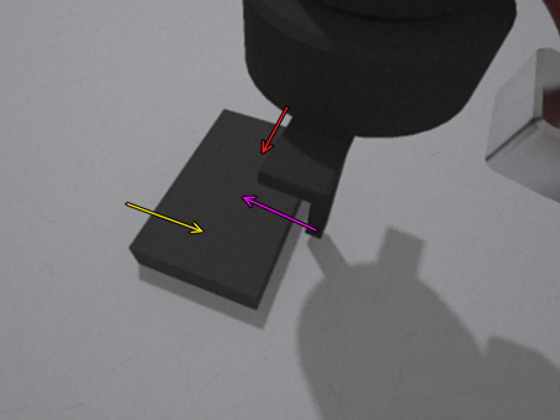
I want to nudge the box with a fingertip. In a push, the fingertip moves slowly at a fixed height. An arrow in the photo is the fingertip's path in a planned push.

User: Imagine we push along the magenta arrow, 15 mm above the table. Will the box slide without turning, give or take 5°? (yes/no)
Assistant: yes
